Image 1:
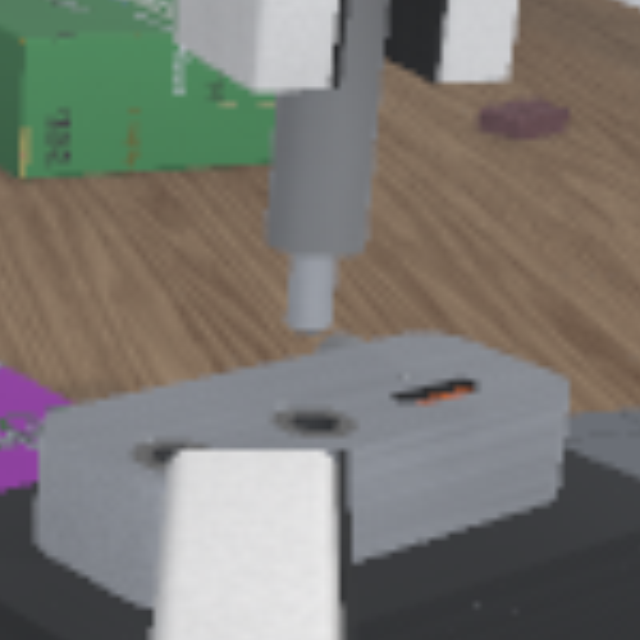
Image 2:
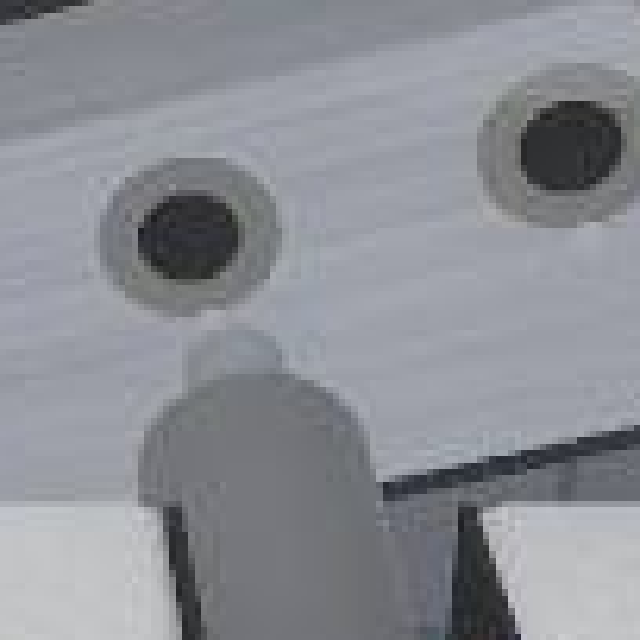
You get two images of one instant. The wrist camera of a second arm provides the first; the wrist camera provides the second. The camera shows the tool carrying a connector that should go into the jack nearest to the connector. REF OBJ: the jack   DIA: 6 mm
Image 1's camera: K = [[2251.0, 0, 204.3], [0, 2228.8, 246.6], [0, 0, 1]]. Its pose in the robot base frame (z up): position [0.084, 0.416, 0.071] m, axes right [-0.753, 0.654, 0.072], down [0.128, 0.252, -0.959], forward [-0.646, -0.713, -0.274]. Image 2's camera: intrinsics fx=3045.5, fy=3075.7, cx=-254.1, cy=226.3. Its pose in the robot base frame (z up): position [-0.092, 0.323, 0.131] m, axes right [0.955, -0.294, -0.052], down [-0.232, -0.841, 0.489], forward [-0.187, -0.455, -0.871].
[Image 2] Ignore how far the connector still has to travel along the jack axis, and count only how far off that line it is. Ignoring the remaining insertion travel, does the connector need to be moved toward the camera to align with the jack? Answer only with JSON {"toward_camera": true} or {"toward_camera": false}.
{"toward_camera": true}
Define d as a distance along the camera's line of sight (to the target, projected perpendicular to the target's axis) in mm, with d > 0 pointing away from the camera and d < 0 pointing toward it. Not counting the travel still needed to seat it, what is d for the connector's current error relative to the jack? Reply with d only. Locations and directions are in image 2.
1
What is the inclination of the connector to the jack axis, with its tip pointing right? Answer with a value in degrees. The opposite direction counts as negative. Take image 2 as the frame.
0
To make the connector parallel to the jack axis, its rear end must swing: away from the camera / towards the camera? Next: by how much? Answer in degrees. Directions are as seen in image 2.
0°
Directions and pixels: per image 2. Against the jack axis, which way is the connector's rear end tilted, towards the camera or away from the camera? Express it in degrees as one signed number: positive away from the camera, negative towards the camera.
0
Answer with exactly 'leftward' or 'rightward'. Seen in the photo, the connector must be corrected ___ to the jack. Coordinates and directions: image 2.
leftward
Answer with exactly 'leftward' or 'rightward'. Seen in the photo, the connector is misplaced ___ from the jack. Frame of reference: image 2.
rightward
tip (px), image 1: (307, 329)
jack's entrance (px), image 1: (314, 422)
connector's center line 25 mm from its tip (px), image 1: (325, 130)
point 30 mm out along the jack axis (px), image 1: (335, 187)
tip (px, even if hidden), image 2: (233, 359)
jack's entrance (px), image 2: (189, 238)
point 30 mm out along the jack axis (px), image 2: (234, 537)
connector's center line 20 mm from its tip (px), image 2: (271, 572)
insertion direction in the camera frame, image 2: [0.05, -0.49, 0.87]
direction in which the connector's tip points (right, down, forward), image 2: [0.04, -0.48, 0.87]
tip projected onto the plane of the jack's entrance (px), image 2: (215, 251)
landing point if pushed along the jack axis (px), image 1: (299, 421)
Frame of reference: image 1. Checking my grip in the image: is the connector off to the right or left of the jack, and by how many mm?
Left, 2 mm
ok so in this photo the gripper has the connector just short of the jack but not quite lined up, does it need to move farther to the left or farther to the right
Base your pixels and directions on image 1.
farther to the right
